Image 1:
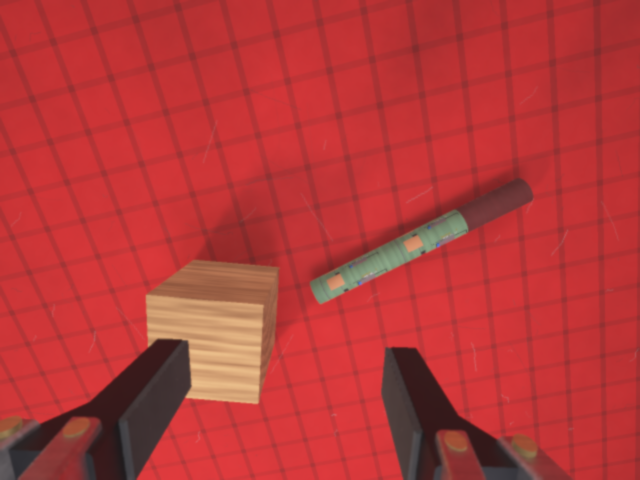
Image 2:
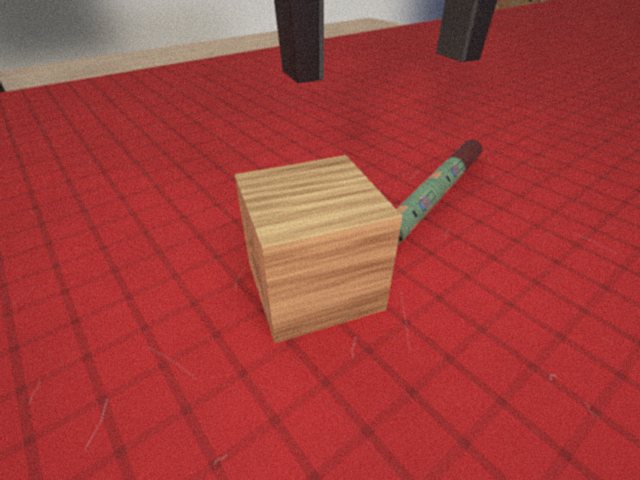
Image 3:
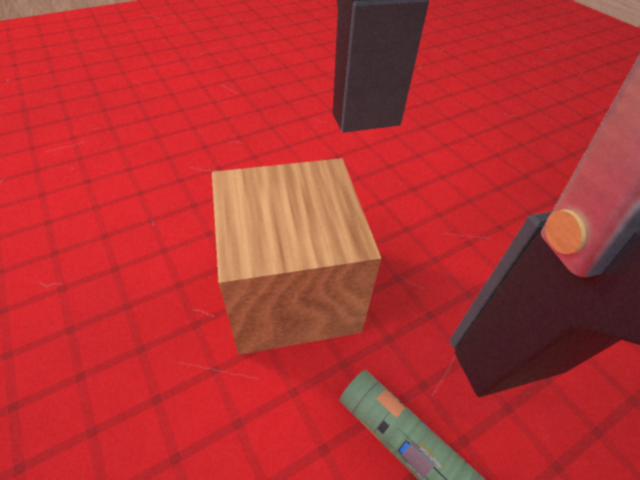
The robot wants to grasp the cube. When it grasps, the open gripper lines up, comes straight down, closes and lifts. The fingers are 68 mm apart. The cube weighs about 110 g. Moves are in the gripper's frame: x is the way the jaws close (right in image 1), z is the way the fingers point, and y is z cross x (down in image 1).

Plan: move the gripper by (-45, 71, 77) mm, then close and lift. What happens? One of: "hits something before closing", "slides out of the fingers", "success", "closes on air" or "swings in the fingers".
closes on air

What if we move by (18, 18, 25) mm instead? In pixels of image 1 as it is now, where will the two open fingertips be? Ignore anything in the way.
(257, 365) and (409, 371)

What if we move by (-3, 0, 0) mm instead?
(181, 362) and (372, 369)

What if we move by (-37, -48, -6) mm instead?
(49, 229) and (276, 237)
